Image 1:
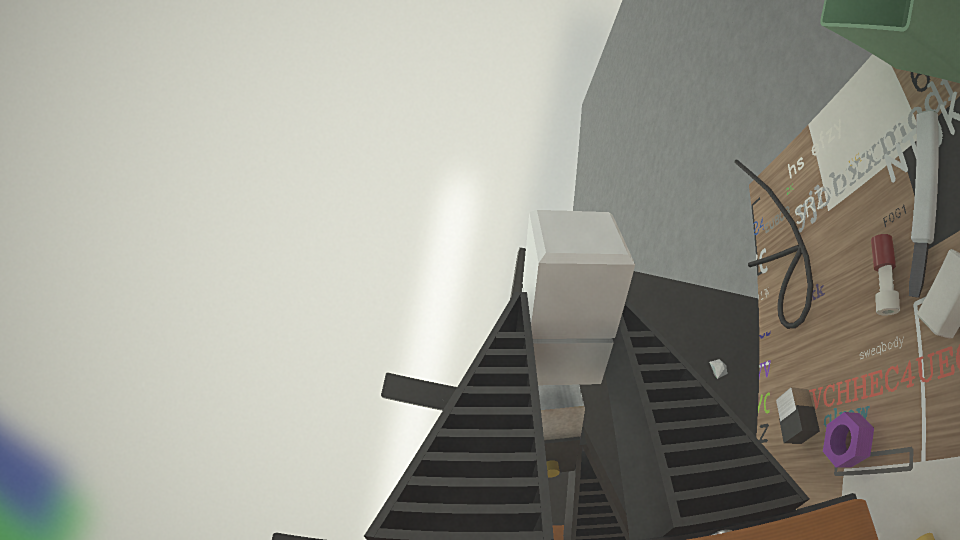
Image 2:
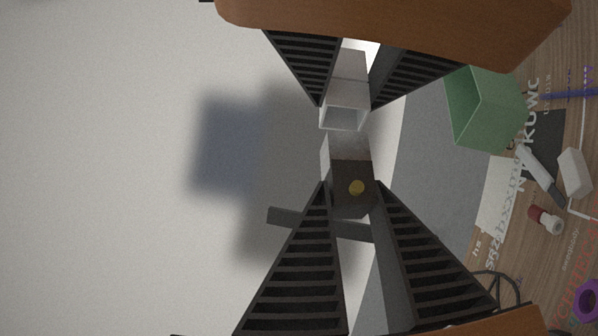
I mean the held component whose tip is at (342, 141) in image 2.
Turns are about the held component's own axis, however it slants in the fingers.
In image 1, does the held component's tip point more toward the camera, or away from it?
Toward

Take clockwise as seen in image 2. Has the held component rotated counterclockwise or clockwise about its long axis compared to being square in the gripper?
Clockwise

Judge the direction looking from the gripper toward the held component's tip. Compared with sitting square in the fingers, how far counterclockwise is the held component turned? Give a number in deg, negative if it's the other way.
-5

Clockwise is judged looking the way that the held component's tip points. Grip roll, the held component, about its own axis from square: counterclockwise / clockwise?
Clockwise
